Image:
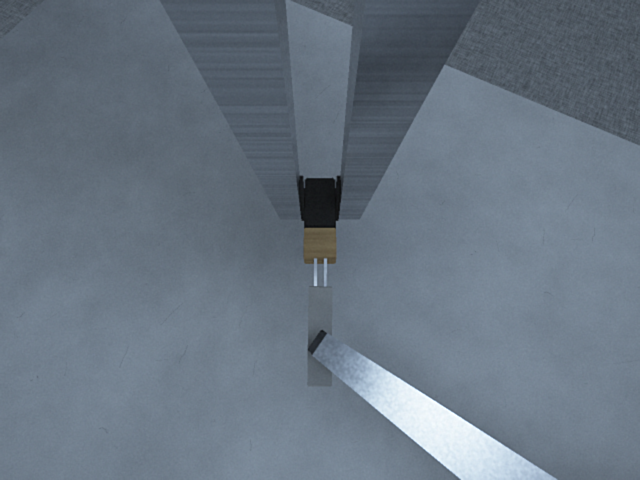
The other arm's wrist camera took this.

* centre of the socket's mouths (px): [320, 261]
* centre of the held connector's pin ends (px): [320, 258]
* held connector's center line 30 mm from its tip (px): [319, 377]
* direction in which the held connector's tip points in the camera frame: [0.01, -0.98, 0.22]
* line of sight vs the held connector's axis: 80°
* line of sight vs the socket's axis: 74°
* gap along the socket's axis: 0.2 mm
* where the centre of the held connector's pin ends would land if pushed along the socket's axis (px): [320, 257]

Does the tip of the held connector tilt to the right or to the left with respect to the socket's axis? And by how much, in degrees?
0°

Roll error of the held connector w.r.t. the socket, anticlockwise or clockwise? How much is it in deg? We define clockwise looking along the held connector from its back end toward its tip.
Unclear from this view: probably between 28° clockwise and 10° anticlockwise. A closer look or another angle would help.

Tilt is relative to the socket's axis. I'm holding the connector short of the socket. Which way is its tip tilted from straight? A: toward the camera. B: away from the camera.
A

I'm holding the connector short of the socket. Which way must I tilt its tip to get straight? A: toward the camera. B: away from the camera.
B

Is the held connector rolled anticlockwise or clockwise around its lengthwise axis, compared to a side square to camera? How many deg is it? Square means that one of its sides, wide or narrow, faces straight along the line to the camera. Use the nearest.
Hard to tell from this view: probably between 21° clockwise and 17° anticlockwise. I'd look again from closer, or from another side.

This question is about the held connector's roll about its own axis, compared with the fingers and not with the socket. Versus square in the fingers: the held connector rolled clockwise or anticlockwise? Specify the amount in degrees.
Unclear from this view: somewhere between 8° clockwise and 30° anticlockwise. A closer look or another angle would help.

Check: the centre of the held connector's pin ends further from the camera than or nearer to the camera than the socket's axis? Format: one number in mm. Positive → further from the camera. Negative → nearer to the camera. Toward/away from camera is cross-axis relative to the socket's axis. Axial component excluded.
-3.4

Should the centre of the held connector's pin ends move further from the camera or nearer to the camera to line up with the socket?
further
